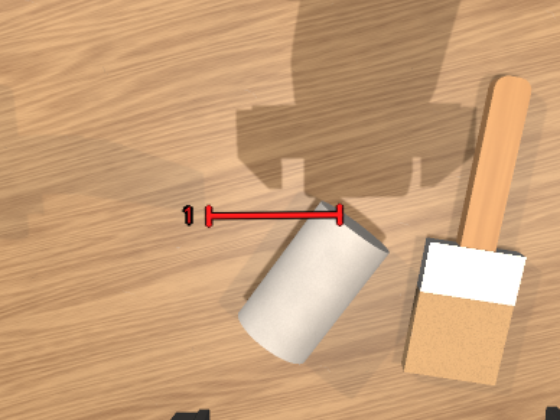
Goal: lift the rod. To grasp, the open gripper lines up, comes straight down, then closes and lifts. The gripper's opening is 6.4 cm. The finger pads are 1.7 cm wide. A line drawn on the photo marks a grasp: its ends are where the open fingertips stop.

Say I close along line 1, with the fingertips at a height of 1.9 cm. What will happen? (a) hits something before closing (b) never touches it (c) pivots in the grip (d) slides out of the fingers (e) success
a
